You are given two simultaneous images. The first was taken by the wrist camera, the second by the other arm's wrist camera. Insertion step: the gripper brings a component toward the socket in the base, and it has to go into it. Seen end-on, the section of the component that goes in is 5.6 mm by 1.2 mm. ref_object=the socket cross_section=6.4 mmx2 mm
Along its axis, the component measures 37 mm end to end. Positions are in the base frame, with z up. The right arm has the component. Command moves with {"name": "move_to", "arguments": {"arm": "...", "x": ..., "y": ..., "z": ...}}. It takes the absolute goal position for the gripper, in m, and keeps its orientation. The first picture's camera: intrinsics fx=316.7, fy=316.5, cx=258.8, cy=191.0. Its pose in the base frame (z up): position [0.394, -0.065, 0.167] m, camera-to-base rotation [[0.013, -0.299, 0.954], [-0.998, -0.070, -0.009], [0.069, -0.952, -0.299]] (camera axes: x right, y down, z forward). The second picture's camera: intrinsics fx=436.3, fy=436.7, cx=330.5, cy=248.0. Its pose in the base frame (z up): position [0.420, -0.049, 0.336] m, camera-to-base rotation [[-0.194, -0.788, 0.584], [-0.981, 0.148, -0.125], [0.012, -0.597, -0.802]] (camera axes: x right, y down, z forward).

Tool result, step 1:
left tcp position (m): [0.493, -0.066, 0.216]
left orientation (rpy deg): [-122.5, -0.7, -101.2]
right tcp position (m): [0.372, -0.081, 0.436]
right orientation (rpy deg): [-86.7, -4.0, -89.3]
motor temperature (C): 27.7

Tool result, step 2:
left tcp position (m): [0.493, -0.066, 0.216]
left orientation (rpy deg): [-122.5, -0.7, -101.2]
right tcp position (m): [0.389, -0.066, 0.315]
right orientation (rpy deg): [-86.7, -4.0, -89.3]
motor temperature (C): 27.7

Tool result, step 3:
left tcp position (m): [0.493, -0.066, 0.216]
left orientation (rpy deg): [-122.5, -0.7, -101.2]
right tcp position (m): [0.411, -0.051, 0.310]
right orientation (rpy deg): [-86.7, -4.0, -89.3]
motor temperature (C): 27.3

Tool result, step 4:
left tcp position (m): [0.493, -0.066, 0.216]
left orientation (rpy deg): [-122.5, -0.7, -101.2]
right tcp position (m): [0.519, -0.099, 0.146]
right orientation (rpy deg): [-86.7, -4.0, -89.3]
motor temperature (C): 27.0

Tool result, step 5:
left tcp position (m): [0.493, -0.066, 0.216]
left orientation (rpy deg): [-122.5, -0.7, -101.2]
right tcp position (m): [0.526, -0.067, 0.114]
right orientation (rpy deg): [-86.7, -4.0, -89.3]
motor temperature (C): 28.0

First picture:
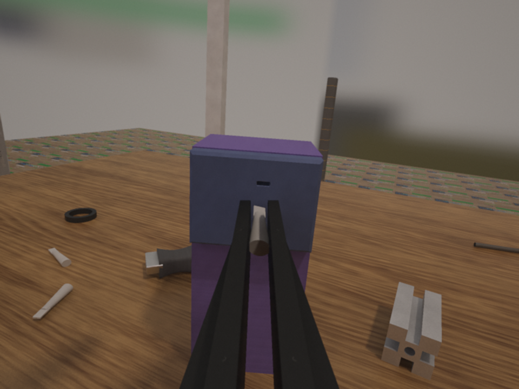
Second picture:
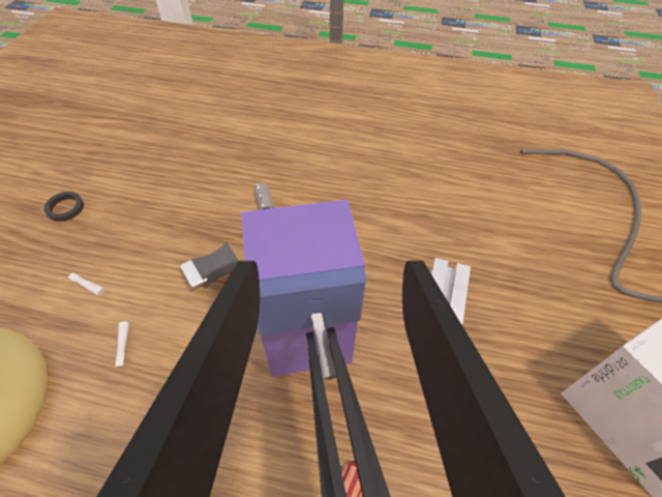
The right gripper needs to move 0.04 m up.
{"name": "move_to", "arguments": {"arm": "right", "x": 0.526, "y": -0.067, "z": 0.154}}
